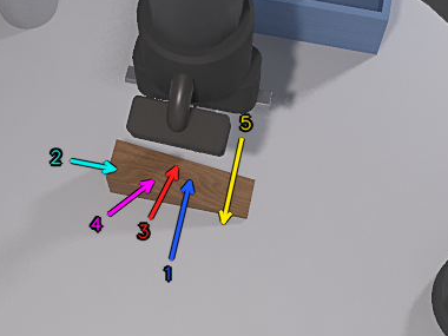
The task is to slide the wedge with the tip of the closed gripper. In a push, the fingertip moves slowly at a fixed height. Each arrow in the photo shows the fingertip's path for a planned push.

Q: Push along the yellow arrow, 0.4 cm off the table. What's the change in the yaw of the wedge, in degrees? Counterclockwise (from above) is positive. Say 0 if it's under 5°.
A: -37
